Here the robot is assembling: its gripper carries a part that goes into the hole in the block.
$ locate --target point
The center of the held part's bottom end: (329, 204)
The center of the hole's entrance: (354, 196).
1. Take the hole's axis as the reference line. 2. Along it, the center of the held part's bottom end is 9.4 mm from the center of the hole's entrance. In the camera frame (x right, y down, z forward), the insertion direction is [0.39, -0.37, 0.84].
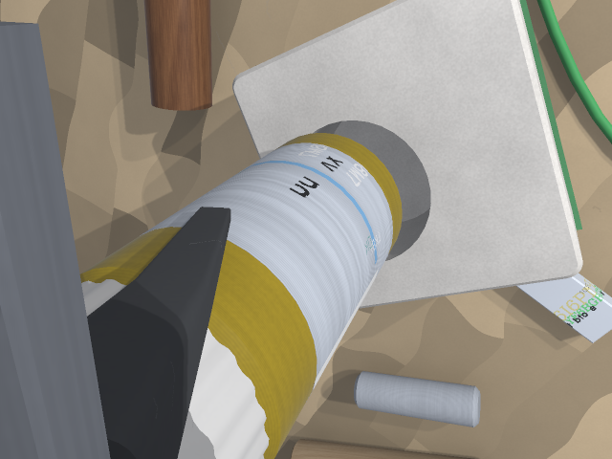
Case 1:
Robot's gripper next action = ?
Tilt the part's tail end 3° toward the top of the picture, pivoting on its leading end. Shift the part 5.9 mm to the right and 0.9 mm toward the top of the picture. Then guide it straight in.
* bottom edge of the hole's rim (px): (351, 262)
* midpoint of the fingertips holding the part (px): (219, 323)
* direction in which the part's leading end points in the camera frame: [0.40, -0.42, 0.82]
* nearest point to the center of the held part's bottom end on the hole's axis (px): (346, 204)
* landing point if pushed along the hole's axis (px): (338, 196)
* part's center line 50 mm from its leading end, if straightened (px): (260, 269)
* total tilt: 3°
